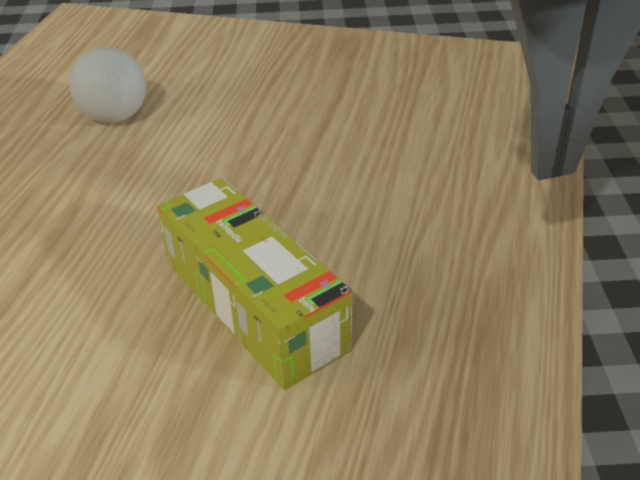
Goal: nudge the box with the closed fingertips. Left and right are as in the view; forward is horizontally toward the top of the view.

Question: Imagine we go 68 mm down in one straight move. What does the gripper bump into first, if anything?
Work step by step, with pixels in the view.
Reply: Path of the gripper's tip: (552, 174) to (529, 293)
Height above the table: 56 mm to -12 mm
After 56 mm, a finger hits the table at (529, 271).
Answer: The table
